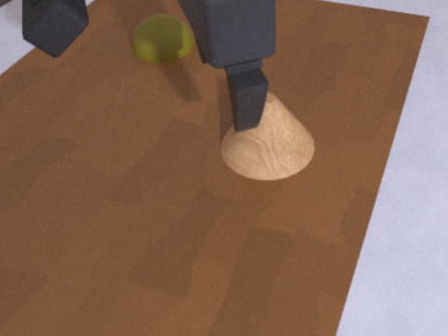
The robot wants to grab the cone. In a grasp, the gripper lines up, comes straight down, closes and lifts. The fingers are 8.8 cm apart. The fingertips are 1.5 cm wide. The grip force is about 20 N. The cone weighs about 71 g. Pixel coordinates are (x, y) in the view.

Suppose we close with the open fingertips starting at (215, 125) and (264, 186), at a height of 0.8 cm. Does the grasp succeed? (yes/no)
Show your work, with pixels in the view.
Way in: clear.
The fingers overlap it by 2.2 cm from their tips.
They meet a corner or a slope.
That's too steep for friction to hold.
Answer: no
